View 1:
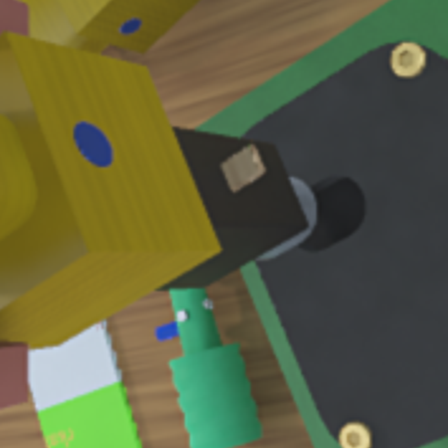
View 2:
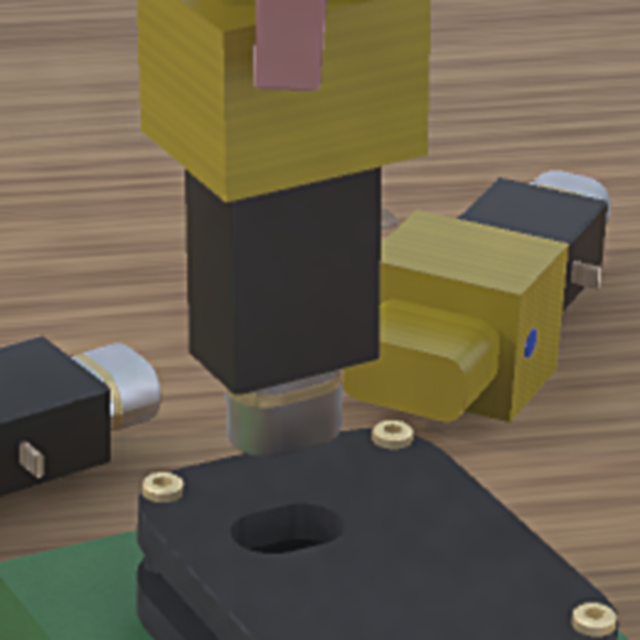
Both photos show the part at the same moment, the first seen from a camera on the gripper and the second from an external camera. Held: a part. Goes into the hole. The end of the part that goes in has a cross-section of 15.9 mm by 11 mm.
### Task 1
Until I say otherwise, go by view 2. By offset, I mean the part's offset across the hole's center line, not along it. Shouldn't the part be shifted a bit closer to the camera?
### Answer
No
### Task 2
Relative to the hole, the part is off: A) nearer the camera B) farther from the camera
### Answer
A
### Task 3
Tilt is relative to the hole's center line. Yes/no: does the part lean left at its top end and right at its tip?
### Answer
yes
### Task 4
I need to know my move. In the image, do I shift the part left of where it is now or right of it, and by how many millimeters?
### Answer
Right of it, 0.9 mm
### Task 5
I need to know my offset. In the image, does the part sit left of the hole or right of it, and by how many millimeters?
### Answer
Left of it, 0.9 mm
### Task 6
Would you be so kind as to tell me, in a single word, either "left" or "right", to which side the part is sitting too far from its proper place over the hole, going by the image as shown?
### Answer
left
